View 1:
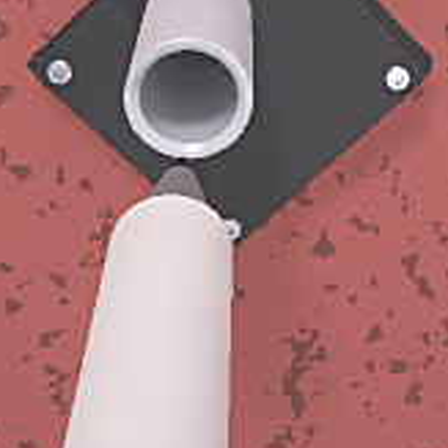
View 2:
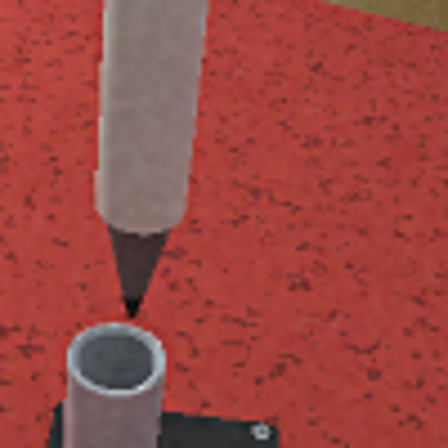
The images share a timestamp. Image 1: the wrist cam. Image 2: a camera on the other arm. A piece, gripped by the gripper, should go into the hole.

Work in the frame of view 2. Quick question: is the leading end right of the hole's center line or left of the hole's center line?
right
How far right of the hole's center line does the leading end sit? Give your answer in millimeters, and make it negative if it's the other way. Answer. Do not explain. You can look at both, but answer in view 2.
2.7
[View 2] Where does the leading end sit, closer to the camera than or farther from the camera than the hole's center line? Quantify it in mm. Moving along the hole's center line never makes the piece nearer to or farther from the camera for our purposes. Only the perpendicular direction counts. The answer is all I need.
closer, 3.4 mm
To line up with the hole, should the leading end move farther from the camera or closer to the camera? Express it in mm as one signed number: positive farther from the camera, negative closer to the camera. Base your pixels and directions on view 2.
3.4
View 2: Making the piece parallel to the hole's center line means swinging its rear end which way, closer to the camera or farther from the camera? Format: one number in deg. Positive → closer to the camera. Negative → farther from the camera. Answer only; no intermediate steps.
0
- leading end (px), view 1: x=182, y=160
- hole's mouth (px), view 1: x=188, y=99
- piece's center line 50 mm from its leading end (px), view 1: x=163, y=315
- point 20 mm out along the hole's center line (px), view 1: x=183, y=142
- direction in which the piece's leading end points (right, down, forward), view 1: [-0.03, -0.27, 0.96]
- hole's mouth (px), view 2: x=116, y=357
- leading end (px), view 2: x=131, y=316
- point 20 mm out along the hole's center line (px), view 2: x=121, y=298
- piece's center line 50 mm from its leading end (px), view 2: x=146, y=135
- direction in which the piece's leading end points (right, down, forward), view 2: [-0.03, 0.68, 0.73]
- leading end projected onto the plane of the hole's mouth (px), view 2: x=127, y=368
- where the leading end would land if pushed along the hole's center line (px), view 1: x=187, y=121
